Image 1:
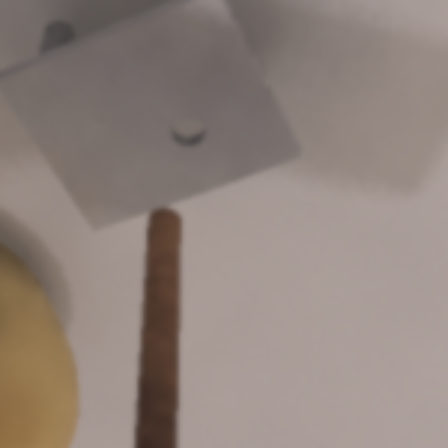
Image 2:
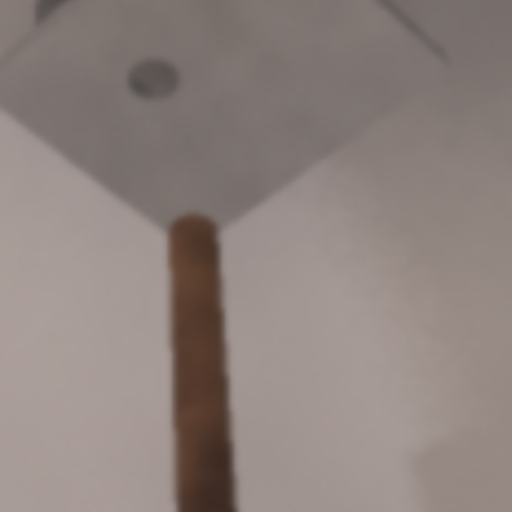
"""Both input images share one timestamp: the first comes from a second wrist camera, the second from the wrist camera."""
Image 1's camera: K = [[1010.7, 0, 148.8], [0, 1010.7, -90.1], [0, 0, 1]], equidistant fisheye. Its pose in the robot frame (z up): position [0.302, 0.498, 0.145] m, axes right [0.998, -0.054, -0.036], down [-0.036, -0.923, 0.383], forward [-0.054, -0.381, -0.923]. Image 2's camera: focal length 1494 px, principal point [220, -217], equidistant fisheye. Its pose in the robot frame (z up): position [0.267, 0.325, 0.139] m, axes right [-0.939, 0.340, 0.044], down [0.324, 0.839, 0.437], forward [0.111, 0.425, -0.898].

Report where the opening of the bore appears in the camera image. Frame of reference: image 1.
[188, 132]
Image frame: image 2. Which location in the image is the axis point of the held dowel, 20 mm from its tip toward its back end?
[201, 400]
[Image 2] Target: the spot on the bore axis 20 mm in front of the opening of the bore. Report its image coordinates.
[155, 213]
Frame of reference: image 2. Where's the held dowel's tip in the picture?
[193, 230]
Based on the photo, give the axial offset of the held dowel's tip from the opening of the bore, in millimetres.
22.0
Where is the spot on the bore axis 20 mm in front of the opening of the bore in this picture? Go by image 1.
[187, 217]
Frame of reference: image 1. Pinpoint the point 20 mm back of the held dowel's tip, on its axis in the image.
[160, 328]
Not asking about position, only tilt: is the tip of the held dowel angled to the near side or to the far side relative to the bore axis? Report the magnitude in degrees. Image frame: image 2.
0 deg
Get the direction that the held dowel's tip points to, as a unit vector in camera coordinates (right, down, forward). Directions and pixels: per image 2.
[-0.04, -0.44, 0.90]
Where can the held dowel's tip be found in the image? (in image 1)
[164, 219]
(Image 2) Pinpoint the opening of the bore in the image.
[153, 79]
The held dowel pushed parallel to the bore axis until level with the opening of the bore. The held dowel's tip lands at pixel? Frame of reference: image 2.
[186, 81]
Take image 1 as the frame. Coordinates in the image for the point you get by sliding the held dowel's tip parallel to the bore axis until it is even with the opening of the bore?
[168, 125]
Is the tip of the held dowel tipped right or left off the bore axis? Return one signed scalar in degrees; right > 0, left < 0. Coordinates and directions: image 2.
0
